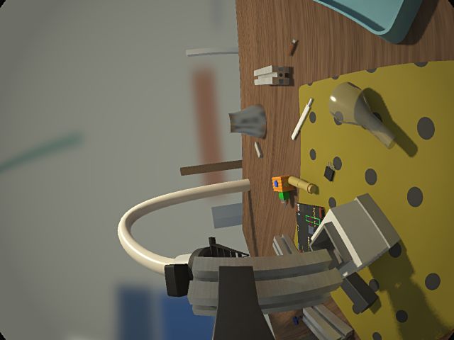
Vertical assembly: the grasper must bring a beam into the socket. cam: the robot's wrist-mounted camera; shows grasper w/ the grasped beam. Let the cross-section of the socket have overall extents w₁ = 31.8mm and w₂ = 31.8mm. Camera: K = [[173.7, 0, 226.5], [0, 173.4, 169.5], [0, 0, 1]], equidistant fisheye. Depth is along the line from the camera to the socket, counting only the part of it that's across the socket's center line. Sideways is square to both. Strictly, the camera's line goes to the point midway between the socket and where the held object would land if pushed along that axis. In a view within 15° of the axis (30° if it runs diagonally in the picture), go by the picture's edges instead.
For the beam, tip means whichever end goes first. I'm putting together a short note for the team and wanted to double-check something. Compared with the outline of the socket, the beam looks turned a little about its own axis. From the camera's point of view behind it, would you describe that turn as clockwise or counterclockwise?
Counterclockwise

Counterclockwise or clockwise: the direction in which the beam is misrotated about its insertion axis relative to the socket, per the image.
counterclockwise

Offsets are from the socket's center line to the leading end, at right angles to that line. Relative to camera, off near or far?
Near

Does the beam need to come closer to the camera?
No.

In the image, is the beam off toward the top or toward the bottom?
Bottom

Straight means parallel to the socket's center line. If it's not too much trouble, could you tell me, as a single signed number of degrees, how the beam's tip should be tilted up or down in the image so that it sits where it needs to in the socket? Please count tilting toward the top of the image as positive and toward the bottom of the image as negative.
+10°

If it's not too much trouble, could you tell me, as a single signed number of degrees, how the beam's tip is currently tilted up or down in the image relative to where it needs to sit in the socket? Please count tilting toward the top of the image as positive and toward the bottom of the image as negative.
-10°

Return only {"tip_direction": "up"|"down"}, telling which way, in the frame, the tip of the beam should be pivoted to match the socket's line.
{"tip_direction": "up"}
